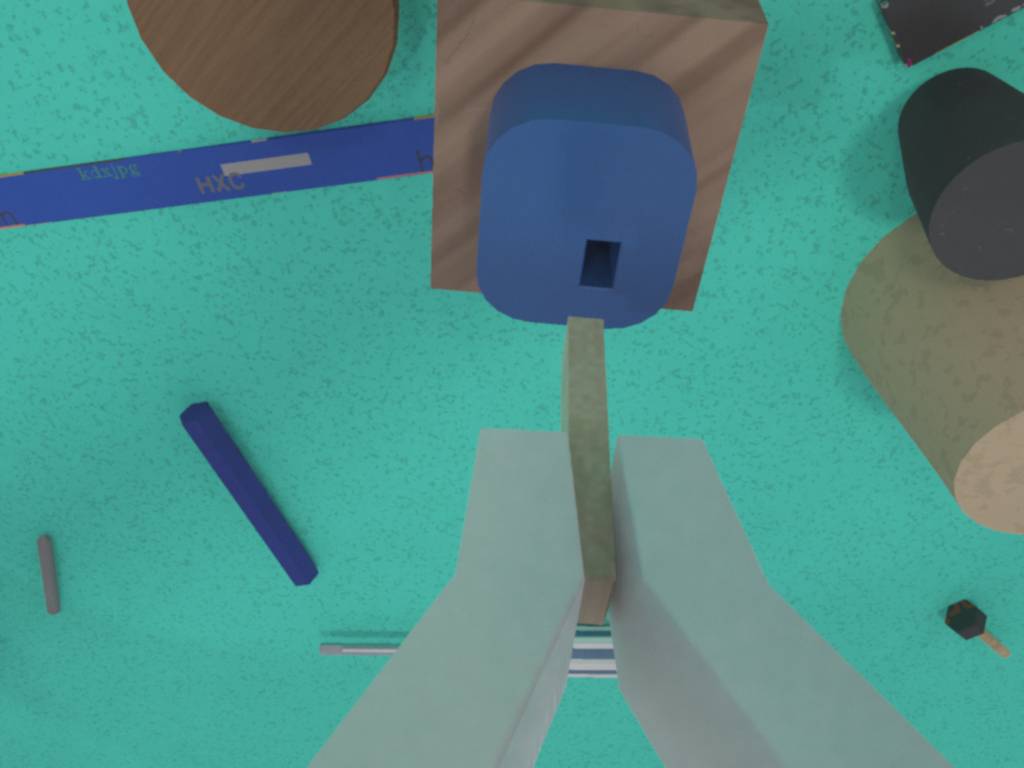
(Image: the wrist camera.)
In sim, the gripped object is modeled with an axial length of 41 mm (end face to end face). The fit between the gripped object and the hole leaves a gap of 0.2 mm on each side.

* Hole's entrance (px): (600, 265)
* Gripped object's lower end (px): (581, 339)
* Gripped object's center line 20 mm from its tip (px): (584, 450)
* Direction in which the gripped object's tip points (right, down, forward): [0.04, -0.67, 0.74]
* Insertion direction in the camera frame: [0.04, -0.67, 0.74]
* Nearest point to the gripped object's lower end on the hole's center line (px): (603, 338)
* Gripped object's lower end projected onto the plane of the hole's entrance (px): (580, 267)
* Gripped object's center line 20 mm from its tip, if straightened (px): (584, 450)
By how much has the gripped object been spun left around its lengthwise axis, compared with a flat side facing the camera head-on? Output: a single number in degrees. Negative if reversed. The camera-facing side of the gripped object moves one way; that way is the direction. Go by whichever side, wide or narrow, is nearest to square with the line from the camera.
-8
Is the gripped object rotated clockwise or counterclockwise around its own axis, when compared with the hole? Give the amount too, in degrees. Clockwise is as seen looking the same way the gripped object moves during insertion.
0°
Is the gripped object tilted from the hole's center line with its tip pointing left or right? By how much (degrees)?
0°
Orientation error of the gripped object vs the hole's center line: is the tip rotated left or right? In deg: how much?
0°
